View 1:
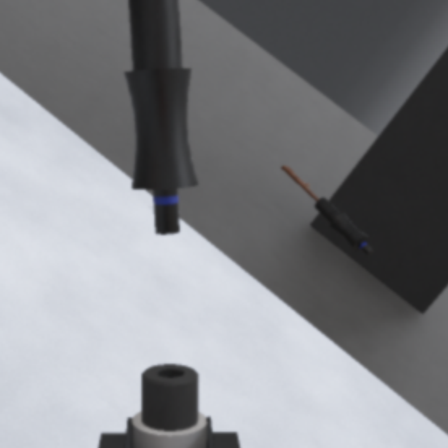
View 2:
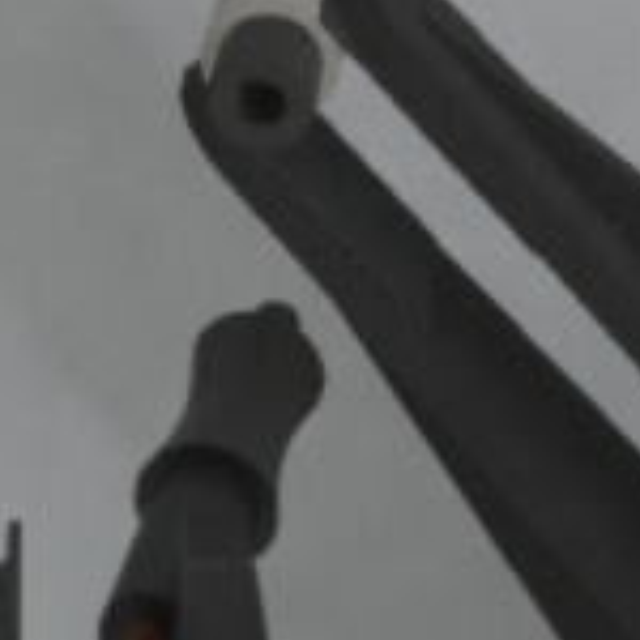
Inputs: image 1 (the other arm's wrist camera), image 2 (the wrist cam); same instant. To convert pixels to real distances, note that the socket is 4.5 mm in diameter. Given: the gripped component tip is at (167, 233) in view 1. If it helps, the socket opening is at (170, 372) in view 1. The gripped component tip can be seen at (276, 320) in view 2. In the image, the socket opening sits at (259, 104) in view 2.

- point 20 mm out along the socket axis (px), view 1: (171, 257)
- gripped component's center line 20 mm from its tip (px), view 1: (159, 105)
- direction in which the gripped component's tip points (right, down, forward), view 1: [0.06, 0.99, 0.10]
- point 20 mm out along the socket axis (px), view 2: (232, 216)
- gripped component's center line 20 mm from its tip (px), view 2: (222, 463)
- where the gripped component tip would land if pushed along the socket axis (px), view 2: (307, 167)
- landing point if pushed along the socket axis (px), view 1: (166, 388)
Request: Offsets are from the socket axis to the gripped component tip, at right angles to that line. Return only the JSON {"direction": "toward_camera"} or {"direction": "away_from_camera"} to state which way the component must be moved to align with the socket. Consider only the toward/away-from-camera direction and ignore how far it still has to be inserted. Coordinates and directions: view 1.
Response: {"direction": "away_from_camera"}
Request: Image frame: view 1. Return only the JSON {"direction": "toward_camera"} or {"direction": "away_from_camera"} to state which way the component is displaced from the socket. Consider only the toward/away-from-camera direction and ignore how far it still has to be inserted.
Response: {"direction": "toward_camera"}
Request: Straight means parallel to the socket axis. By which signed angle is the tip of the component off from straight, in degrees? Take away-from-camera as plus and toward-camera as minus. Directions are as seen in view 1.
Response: -4°
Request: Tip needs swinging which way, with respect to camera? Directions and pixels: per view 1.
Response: Away from the camera.
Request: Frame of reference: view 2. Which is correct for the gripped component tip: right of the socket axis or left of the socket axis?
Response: right
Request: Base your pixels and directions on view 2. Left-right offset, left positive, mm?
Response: -5.3 mm
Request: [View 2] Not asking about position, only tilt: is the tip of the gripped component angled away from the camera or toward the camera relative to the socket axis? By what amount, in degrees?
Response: 1° toward
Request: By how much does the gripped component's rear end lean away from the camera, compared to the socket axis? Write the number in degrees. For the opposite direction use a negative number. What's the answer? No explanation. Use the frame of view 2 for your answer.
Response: 1
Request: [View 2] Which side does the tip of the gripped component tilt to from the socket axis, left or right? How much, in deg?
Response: 5° right
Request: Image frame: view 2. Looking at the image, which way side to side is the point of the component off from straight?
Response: Right
